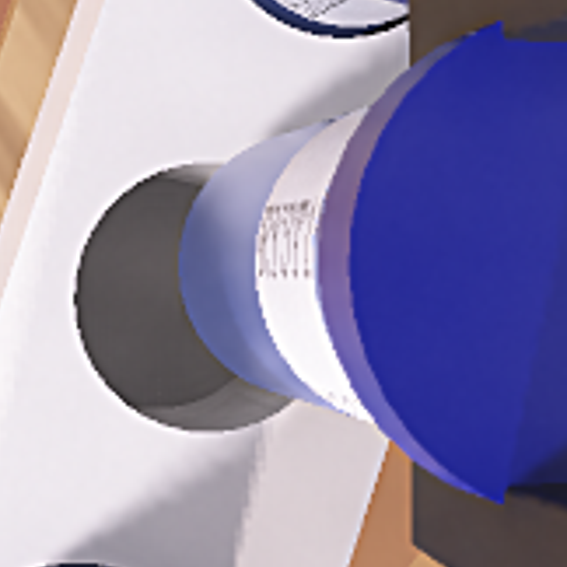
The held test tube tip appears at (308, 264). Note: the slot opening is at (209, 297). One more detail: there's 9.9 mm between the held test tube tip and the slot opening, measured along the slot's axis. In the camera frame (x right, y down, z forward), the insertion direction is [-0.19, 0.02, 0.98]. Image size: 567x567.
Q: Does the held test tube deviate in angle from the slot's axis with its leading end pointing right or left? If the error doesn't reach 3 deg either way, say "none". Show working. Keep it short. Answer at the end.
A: Leading end at (308, 264)
50 mm back along its center line: (426, 263)
If it were straight, that would be at (426, 263)
The difference has a component of 0.0 px right
At about 12.9 px/mm, that's 0.0 / 12.9 = 0.0 mm
Its rear end leans asin(0.0 / 50) = 0° that way
Answer: none

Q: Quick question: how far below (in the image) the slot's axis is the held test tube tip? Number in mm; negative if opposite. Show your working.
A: Leading end at (308, 264), slot at (209, 297)
Gap along the axis ≈ 9.9 mm
Pushed straight in, it lands at (290, 264)
Its miss has a component of 32.5 px toward the top of the picture
Scale that way ≈ 10.08 px/mm
Offset = 32.5 / 10.08 = 3.2 mm
Answer: -3.2

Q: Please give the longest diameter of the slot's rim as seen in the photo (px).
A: 270 px

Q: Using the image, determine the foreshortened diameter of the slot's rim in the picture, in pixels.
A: 266 px

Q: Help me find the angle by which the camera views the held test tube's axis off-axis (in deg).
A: 10 deg

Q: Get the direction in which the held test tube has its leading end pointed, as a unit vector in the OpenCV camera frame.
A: [-0.19, 0.02, 0.98]

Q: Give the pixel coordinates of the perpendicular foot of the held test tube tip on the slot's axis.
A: (223, 298)
